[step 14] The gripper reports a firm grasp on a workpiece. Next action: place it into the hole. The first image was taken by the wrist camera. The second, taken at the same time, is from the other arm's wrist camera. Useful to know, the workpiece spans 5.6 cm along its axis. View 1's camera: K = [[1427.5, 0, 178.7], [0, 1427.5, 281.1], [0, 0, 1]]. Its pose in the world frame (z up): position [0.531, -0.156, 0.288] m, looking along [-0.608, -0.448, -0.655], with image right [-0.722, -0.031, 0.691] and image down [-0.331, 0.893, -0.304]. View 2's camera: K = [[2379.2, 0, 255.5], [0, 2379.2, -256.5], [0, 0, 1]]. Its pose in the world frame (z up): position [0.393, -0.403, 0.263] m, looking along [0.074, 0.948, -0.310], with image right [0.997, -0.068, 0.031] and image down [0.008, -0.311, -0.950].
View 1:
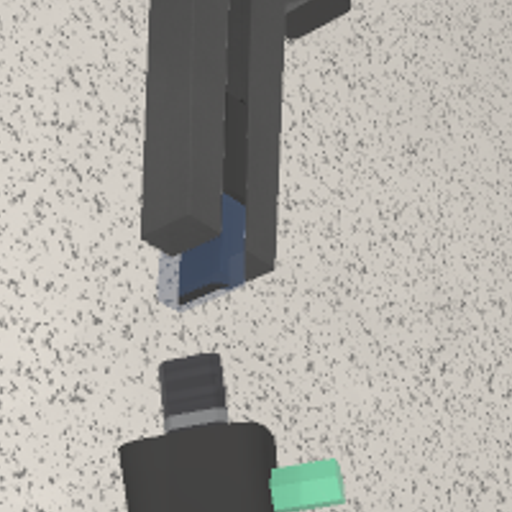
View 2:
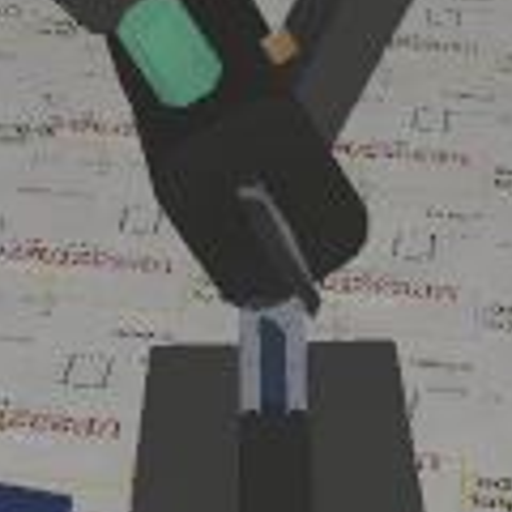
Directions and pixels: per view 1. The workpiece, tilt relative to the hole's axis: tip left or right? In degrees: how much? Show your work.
Tip at (187, 358)
10 mm back along its center line: (195, 430)
If it were straight, that would be at (184, 426)
The difference has a component of 11.9 px right
At about 7.67 px/mm, that's 11.9 / 7.67 = 1.6 mm
Its back end leans asin(1.6 / 10) = 9° that way, so its tip points left
Answer: Left, 9°
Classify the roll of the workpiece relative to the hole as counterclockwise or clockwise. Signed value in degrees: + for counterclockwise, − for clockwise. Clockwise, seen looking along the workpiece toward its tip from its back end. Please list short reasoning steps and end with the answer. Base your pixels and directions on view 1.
Across its tip, its midline runs from (156, 364) to (218, 352)
Matched to the hole, that would run from (164, 367) to (211, 348)
So it's rolled about 28° clockwise
Answer: -28
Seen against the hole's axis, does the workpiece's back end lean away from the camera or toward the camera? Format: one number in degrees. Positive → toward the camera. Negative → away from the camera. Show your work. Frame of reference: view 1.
If it were straight, the workpiece would be seen about 62° from end-on
It's seen about 72° from end-on
Its back end leans 72 - 62 = 10° away from the camera, so its tip points toward the camera
Answer: -10
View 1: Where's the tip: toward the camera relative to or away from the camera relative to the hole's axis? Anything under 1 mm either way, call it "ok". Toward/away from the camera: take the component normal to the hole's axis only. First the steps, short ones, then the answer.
View 1: tip at (187, 358), hole at (199, 292)
View 2: tip at (297, 280), hole at (273, 365)
Let g be the gap along the axis, d the offset away from view 1's camera, and s the offset to the right in view 1
s ≈ -1.3 mm
In view 1 it looks 8.8 mm out along the axis: 0.86 g + 0.5 d = 8.8
In view 2 it looks 6.7 mm out along the axis: 0.58 g - 0.57 d + 0.59 s = 6.7
Solving: g = 11.2 mm, d = -1.7 mm
Answer: Toward
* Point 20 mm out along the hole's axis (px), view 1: (194, 424)
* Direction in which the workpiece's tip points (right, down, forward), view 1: [-0.11, -0.93, 0.36]
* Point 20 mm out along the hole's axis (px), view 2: (269, 226)
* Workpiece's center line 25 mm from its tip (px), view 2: (230, 131)
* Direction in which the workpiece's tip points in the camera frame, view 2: [0.23, 0.34, -0.91]
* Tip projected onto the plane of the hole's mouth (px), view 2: (300, 361)
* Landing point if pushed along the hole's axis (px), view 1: (190, 286)
